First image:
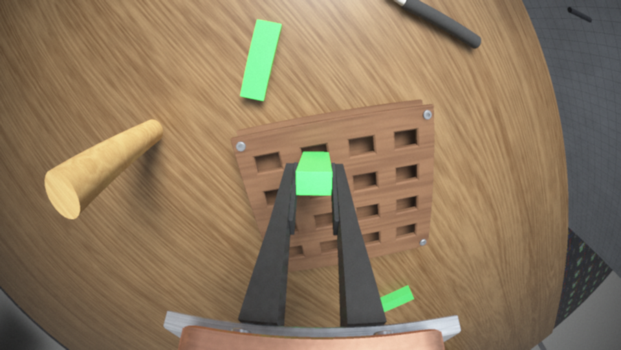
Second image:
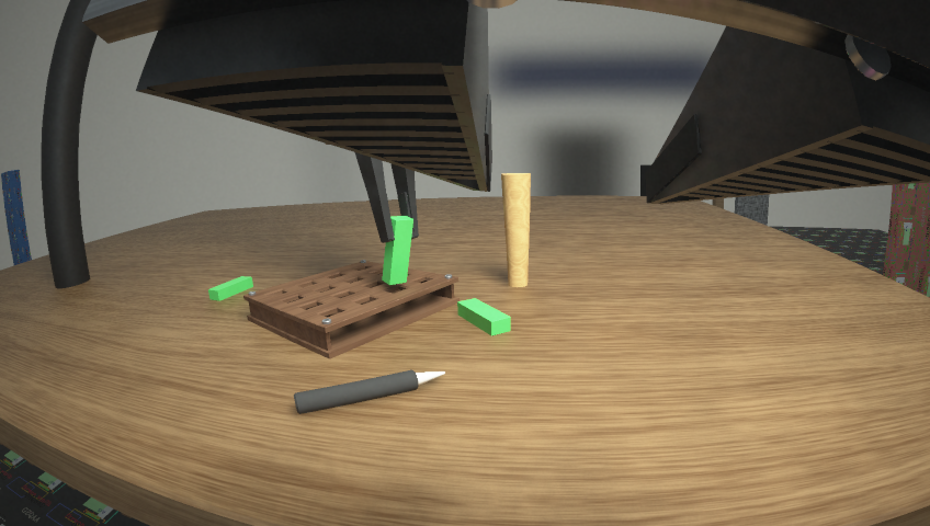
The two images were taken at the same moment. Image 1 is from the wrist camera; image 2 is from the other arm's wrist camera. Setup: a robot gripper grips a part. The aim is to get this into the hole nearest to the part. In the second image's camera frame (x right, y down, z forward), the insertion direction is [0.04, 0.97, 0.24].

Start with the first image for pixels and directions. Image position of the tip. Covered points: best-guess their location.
(315, 160)

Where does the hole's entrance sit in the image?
(314, 155)

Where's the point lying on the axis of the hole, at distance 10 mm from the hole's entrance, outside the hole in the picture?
(316, 161)

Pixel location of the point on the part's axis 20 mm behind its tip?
(315, 168)

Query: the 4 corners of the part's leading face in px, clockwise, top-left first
(303, 151), (328, 152), (328, 169), (303, 168)

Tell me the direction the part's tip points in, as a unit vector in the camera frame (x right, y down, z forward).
[0.04, -0.24, 0.97]

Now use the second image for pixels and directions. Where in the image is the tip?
(394, 281)

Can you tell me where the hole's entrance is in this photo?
(396, 288)

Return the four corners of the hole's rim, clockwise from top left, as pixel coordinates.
(383, 290), (398, 285), (408, 287), (393, 292)

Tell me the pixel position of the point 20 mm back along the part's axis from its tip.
(396, 255)

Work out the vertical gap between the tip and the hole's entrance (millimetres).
5.3

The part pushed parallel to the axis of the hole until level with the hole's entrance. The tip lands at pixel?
(394, 288)

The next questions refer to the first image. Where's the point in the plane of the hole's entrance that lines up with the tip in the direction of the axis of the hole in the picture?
(315, 157)

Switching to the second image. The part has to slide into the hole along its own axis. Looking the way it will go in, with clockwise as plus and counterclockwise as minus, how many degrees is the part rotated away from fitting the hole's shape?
+10°

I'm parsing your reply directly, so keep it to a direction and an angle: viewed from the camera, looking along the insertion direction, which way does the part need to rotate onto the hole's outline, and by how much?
counterclockwise 10°

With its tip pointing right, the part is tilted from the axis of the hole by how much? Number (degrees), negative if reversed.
-10

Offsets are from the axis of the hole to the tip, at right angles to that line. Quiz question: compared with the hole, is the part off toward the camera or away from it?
Away from it

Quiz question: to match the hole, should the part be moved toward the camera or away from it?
Toward it

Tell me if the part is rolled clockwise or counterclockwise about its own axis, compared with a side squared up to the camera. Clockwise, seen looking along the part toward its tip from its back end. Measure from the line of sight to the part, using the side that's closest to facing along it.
counterclockwise

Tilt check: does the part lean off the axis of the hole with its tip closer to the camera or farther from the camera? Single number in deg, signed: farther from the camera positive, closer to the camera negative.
+6
